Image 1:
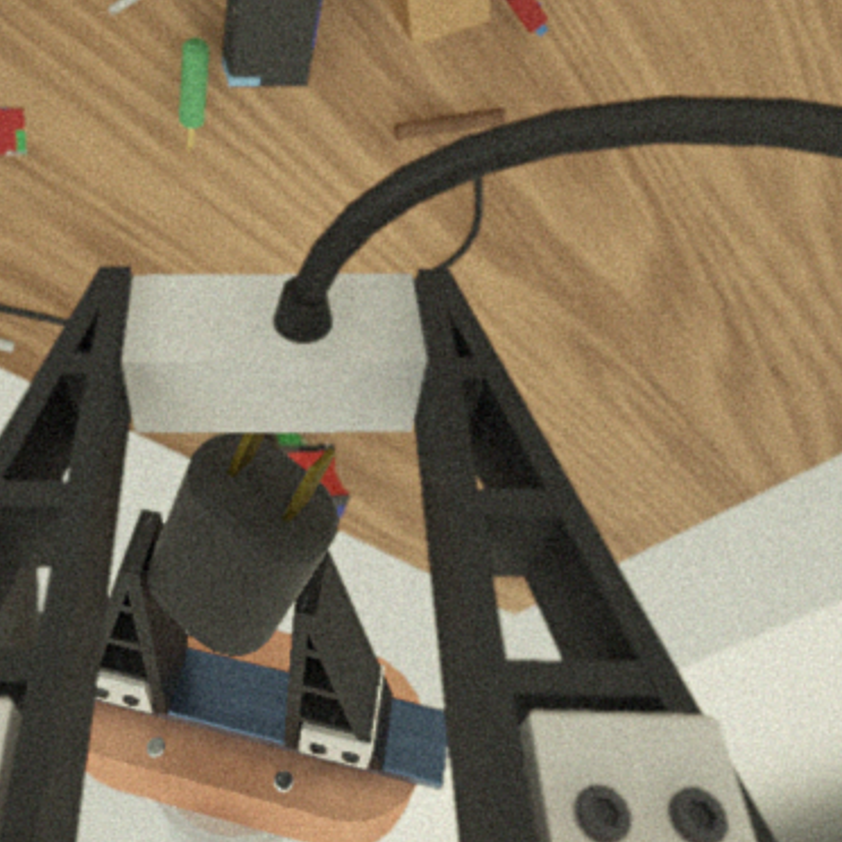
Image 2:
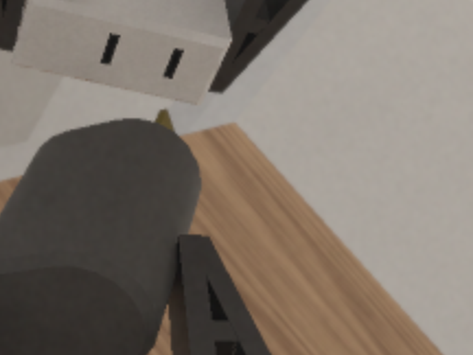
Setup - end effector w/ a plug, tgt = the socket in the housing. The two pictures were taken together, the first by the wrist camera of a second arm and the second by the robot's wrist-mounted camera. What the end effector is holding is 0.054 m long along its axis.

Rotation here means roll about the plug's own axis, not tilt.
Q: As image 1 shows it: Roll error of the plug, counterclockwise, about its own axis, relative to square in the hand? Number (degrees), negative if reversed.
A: -22.9
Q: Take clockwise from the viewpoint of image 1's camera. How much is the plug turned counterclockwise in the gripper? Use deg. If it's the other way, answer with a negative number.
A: -22.9
